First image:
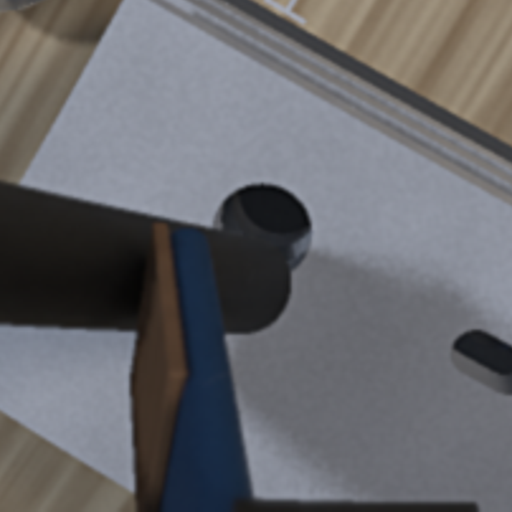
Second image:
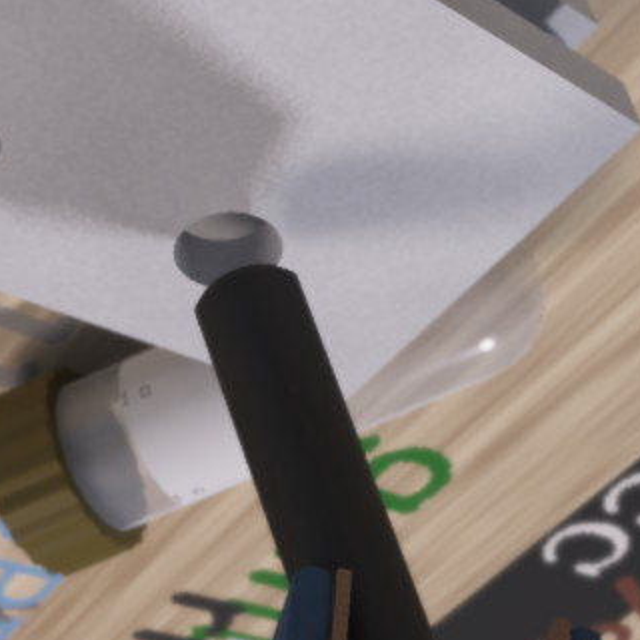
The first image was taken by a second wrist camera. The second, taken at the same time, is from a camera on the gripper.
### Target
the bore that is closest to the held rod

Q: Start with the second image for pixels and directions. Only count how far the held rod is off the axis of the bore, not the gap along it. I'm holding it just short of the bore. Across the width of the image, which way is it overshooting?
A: To the right.
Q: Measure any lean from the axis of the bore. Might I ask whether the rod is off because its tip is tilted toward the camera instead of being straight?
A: Yes
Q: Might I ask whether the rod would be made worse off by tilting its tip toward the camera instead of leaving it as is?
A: Yes
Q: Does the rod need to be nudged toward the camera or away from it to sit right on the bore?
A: Away from it
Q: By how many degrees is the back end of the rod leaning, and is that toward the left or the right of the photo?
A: 12°, toward the right.
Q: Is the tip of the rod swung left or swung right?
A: It's swung left.
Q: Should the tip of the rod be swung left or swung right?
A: It should be swung right.
